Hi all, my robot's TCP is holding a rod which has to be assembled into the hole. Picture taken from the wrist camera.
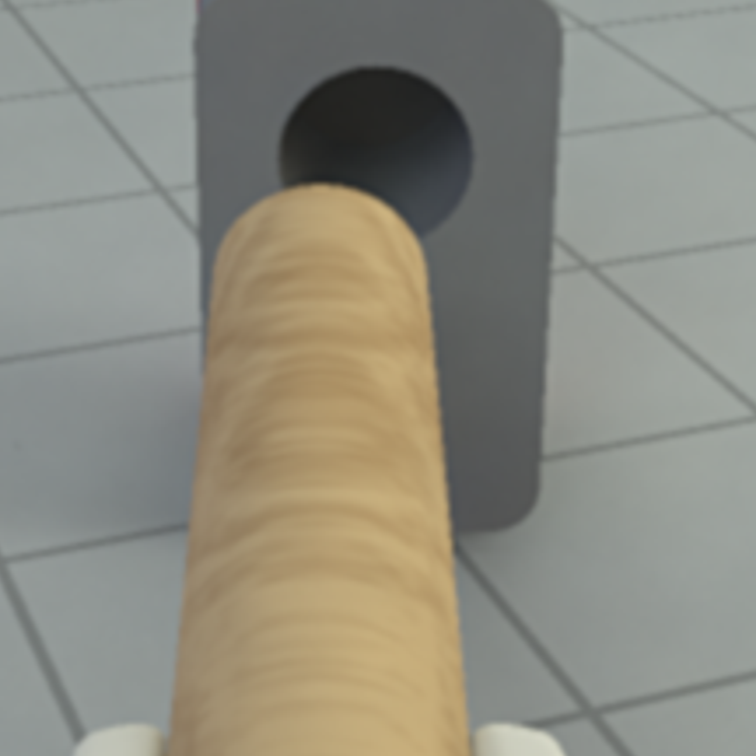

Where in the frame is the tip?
[319, 283]

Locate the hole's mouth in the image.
[375, 159]

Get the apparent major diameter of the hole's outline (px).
196

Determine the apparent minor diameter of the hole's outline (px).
183

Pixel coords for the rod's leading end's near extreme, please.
[316, 186]

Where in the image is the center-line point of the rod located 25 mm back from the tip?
[319, 416]

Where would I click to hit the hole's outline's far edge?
[377, 249]

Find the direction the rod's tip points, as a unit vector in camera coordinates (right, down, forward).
[0.00, -0.49, 0.87]

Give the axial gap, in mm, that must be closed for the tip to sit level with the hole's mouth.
26.4 mm

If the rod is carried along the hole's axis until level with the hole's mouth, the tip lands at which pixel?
[319, 177]

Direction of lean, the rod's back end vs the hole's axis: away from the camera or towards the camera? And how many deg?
2° away

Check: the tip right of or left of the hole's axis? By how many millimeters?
5.8 mm left

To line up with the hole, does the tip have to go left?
no

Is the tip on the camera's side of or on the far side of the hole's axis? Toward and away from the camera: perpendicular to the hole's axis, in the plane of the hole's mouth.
far side
